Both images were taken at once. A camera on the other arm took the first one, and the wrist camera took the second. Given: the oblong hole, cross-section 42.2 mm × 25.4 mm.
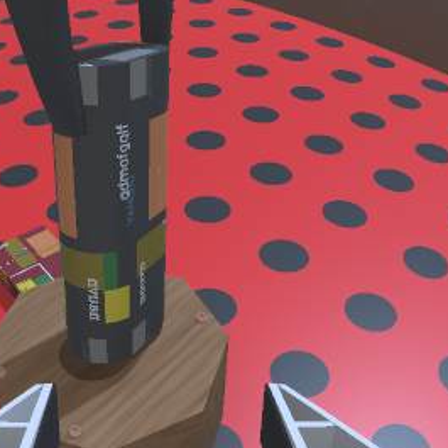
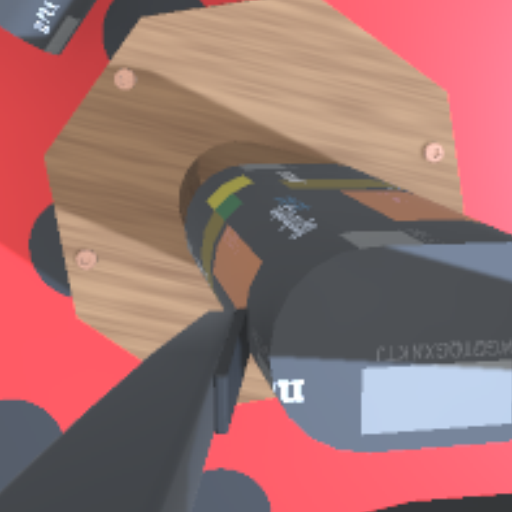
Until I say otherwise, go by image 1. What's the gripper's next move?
Tilt the held peg's back end 4° left and 11° toward the camera, pivoting on its tip. Roll it 12° clockwise, as seen from its back end. Shift the held peg 3 mm left. Then slide it straight in.
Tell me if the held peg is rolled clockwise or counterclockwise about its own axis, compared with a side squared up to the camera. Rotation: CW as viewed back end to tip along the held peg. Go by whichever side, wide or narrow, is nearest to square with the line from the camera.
clockwise
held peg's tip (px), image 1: (117, 328)
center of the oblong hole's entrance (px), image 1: (111, 338)
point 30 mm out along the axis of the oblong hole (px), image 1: (103, 275)
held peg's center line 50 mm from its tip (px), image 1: (113, 196)
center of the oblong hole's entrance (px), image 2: (280, 211)
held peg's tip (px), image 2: (288, 225)
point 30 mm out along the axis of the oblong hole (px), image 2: (277, 244)
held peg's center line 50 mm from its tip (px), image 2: (348, 273)
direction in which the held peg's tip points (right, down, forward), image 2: [-0.25, -0.10, 0.96]
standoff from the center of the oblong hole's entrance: 4 mm
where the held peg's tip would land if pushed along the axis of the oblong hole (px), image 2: (288, 220)
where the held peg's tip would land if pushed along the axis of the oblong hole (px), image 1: (118, 337)
